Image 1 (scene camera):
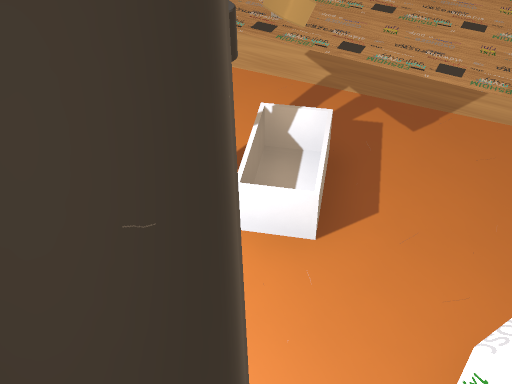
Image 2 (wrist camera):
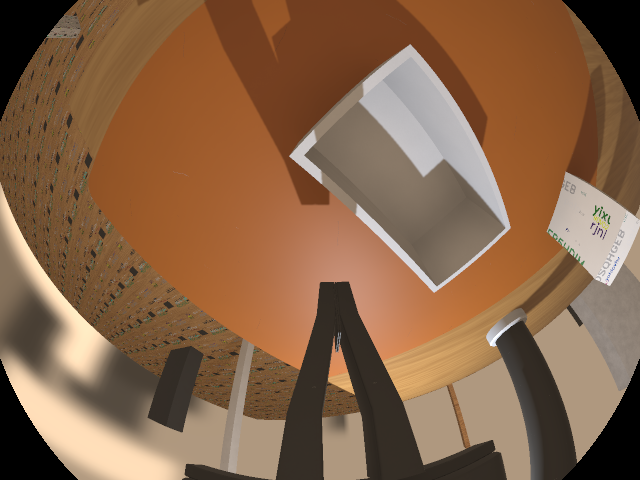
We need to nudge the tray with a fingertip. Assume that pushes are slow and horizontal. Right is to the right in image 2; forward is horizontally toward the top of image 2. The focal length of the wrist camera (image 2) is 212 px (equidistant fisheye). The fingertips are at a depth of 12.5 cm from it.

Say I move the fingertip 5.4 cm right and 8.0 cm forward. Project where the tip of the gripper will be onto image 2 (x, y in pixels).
(452, 164)

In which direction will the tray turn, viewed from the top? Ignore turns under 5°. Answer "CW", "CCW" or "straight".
straight
